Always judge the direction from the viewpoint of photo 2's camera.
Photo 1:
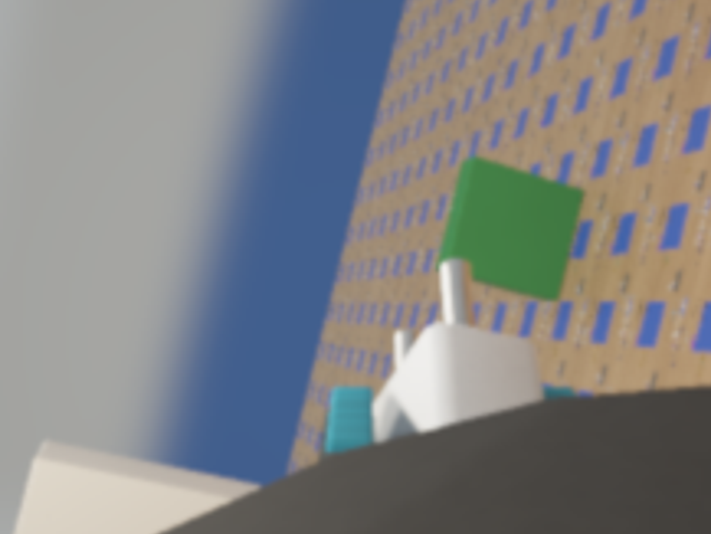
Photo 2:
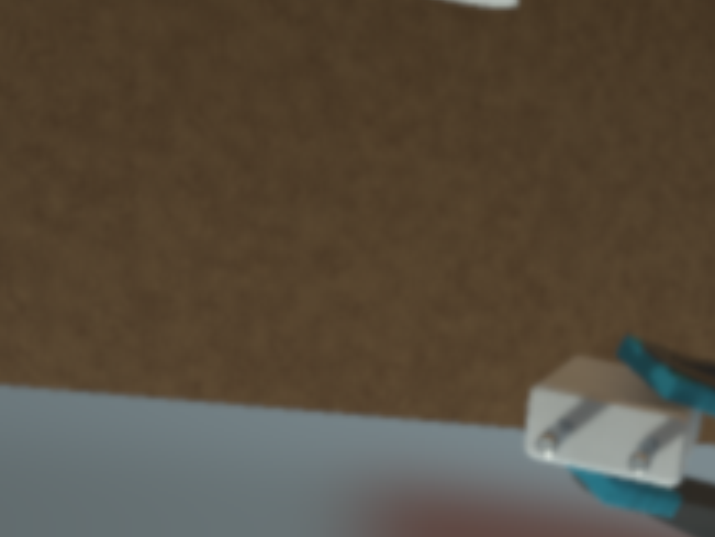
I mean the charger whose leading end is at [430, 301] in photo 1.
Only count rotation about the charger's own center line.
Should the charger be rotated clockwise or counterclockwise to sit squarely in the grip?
Clockwise
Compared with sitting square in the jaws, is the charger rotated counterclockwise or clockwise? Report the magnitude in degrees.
20 degrees counterclockwise
